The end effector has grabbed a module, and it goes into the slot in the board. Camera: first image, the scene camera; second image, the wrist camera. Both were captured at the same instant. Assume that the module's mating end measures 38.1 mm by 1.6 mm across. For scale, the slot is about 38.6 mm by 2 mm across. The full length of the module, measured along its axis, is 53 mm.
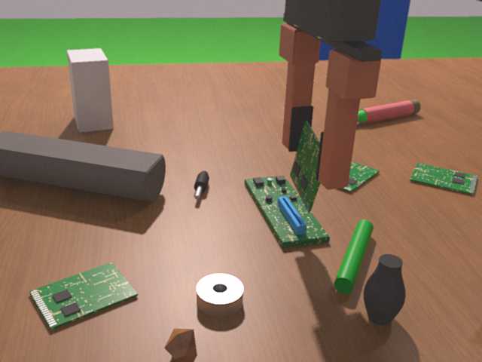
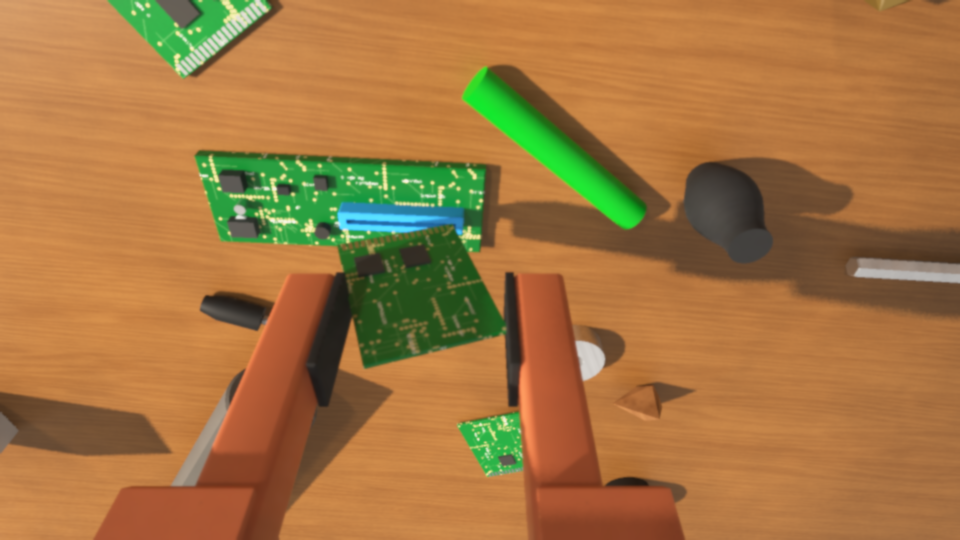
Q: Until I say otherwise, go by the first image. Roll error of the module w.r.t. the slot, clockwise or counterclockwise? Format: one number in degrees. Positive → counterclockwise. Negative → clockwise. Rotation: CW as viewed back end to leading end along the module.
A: 3
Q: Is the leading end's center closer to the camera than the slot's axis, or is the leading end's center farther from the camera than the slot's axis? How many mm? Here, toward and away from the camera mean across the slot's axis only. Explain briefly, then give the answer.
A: The first image: leading end at [299, 193], slot at [291, 210]
The second image: leading end at [396, 235], slot at [401, 224]
Let g be the gap along the axis, d the offset away from the first image's camera, and s the offset to the right in the first image
s ≈ 4.6 mm
In the first image it looks 12.8 mm out along the axis: 0.86 g + 0.5 d = 12.8
In the second image it looks -0.8 mm across the axis (right is positive): -0.98 d + 0.2 s = -0.8
Solving: g = 13.9 mm, d = 1.8 mm
So: farther, 1.8 mm
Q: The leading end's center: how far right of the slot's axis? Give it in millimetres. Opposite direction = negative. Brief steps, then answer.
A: Leading end at [299, 193], slot at [291, 210]
Gap along the axis ≈ 13.8 mm
Pushed straight in, it lands at [298, 210]
Its miss has a component of 6.2 px right
Scale that way ≈ 1.35 px/mm
Offset = 6.2 / 1.35 = 4.6 mm
So: 4.6
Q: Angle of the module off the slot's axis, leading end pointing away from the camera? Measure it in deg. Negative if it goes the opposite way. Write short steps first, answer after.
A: If it were straight, the module would be seen about 62° from end-on
It's seen about 46° from end-on
Its back end leans 62 - 46 = 16° closer to the camera, so its leading end points farther from the camera
So: 16
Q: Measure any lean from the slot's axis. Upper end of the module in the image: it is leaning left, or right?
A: right
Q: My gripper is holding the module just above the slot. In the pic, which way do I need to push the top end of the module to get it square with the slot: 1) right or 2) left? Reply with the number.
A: 2
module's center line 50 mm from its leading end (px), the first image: [315, 142]
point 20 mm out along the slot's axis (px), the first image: [293, 186]
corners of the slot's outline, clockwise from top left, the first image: [282, 198], [284, 197], [302, 223], [299, 224]
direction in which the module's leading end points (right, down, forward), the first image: [-0.14, 0.70, 0.70]
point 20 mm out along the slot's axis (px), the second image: [394, 258]
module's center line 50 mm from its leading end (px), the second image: [435, 340]
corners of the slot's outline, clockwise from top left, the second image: [345, 219], [455, 224], [455, 229], [346, 224]
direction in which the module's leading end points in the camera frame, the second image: [-0.32, -0.59, 0.74]
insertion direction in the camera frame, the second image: [0.00, -0.63, 0.78]
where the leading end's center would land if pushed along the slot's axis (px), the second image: [401, 212]
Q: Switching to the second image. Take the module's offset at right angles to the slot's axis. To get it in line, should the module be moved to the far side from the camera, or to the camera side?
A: To the far side from the camera, 4.8 mm.
